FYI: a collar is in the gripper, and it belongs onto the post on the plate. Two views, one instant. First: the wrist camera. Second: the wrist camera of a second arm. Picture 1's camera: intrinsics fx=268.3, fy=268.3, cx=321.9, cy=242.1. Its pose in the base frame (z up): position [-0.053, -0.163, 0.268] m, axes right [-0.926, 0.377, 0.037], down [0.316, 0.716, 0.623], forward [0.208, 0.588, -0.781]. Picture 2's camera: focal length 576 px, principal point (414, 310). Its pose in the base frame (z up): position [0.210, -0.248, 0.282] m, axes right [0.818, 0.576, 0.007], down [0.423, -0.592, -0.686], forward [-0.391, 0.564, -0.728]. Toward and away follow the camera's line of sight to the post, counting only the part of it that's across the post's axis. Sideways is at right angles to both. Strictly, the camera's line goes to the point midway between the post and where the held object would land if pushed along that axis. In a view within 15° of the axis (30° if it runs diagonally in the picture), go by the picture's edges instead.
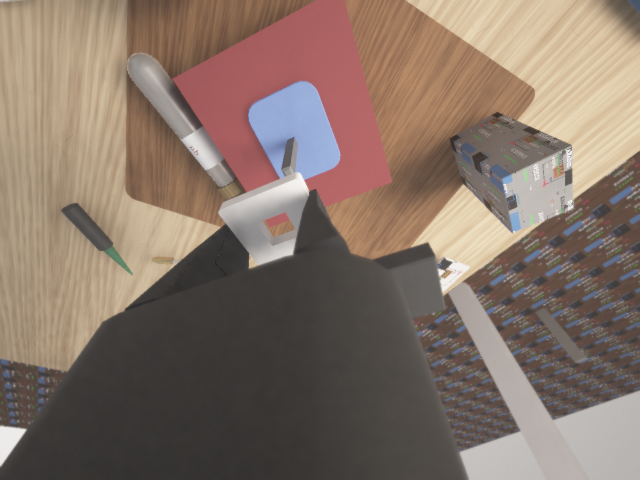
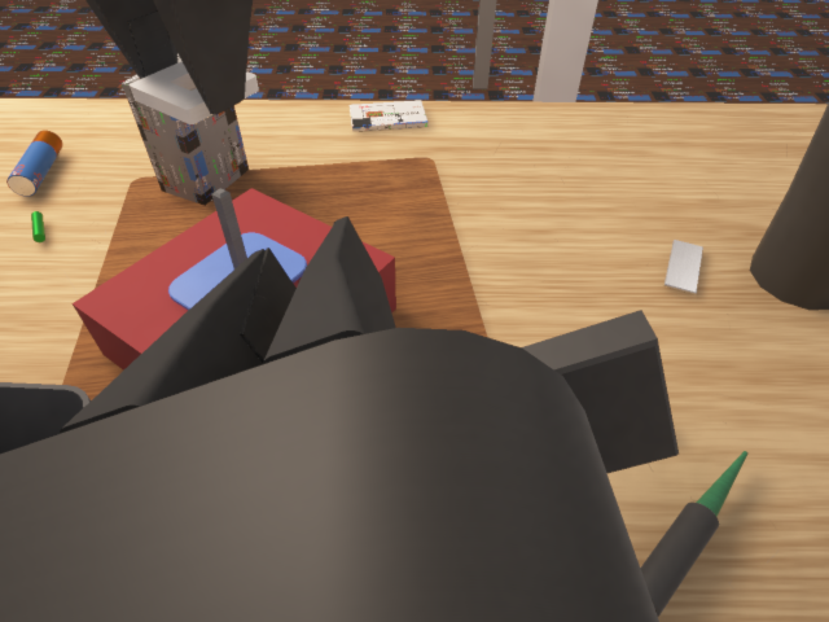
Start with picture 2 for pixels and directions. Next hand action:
It's lined up and straight, so guide it straight on.
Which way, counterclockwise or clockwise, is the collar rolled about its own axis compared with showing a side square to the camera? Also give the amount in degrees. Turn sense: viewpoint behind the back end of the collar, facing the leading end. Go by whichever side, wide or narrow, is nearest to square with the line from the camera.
33.5 degrees counterclockwise
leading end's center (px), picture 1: (279, 221)
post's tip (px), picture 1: (287, 172)
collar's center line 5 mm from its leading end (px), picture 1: (278, 227)
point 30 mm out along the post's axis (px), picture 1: (284, 196)
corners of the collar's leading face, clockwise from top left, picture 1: (220, 203), (299, 170), (332, 237), (264, 261)
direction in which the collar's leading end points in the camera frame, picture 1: [-0.04, -0.62, 0.78]
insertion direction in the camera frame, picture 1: [-0.04, -0.62, 0.78]
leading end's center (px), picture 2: (197, 95)
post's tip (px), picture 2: (220, 191)
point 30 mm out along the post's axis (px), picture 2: (205, 138)
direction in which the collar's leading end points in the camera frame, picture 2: [0.00, 0.69, 0.73]
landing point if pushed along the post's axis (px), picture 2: (224, 190)
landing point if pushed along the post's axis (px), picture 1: (286, 175)
